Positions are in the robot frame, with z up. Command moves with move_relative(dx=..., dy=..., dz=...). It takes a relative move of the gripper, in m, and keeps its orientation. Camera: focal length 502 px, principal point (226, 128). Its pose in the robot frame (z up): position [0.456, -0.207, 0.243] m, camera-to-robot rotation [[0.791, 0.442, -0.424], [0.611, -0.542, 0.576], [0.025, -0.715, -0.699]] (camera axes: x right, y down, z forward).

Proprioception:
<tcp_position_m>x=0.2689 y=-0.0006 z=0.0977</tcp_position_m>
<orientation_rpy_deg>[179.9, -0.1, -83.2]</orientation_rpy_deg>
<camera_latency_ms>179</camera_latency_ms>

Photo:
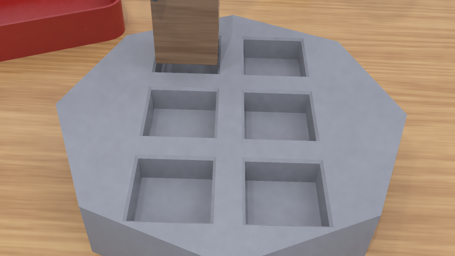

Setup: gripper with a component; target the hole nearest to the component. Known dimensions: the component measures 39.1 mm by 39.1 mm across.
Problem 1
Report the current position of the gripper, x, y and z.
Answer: x=0.2689 y=-0.0006 z=0.0977

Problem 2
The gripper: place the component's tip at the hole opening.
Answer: move_relative(dx=-0.0020, dy=0.0015, dz=-0.0066)
